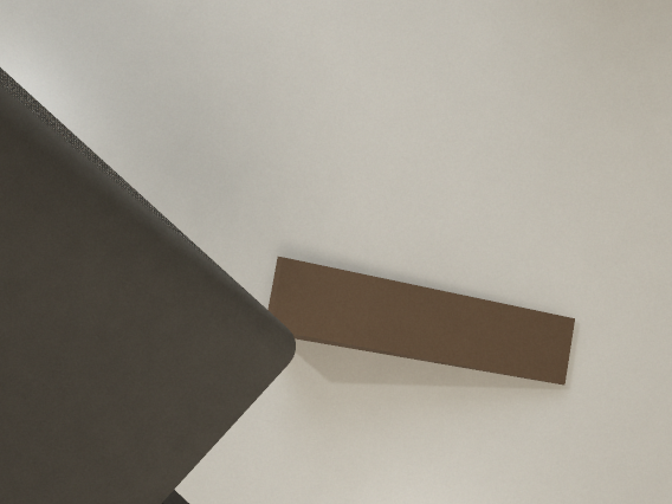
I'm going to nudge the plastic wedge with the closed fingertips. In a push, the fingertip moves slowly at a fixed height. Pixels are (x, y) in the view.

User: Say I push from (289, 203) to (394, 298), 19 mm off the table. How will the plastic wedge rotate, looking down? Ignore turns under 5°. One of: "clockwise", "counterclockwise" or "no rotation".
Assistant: no rotation
